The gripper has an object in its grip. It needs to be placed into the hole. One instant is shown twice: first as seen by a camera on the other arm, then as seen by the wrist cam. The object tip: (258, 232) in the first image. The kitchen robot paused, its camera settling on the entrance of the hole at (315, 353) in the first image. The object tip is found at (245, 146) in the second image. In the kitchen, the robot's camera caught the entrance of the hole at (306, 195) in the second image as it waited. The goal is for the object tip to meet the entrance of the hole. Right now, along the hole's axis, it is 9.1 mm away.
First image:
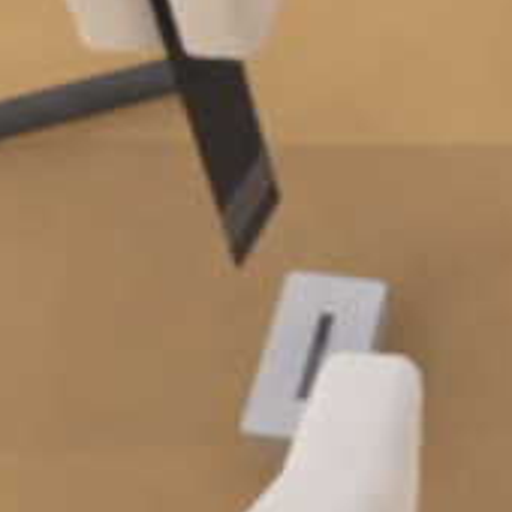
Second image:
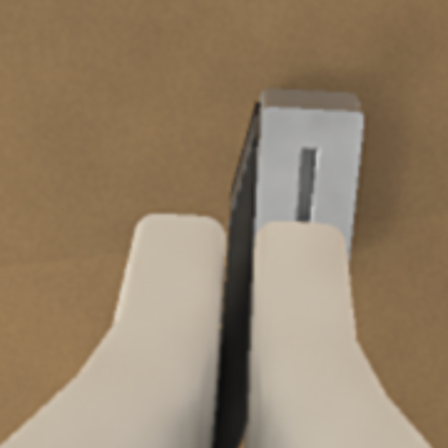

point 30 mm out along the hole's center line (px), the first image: (283, 192)
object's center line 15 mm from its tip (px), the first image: (233, 148)
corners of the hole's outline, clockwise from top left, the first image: (320, 310), (334, 312), (310, 398), (296, 396)
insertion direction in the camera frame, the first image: [0.00, 0.65, 0.76]
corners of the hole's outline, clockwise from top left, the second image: (303, 149), (317, 150), (308, 240), (295, 239)
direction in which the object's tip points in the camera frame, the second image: [0.02, -0.32, 0.95]
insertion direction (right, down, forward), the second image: [-0.02, -0.32, 0.95]
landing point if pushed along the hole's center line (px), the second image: (244, 116)
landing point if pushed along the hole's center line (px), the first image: (269, 277)
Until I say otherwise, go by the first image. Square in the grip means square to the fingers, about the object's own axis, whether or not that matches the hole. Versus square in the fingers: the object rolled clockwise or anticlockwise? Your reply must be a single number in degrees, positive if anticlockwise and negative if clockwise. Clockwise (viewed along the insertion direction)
-11
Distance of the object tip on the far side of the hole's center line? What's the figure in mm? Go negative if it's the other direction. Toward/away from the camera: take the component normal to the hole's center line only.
12.6
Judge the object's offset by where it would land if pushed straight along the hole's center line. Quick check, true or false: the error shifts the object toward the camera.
False
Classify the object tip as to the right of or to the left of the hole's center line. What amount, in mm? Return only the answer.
3.5 mm left
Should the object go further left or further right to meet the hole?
right
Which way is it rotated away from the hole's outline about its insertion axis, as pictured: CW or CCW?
CW
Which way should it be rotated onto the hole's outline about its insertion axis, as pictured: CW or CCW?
CCW
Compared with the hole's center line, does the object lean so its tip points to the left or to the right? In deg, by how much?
2 degrees right
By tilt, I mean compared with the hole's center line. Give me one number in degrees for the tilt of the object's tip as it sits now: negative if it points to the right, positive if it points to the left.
-2°
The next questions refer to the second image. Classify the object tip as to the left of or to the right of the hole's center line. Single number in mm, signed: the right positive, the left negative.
-6.5
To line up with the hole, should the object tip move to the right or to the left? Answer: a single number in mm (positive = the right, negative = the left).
6.5
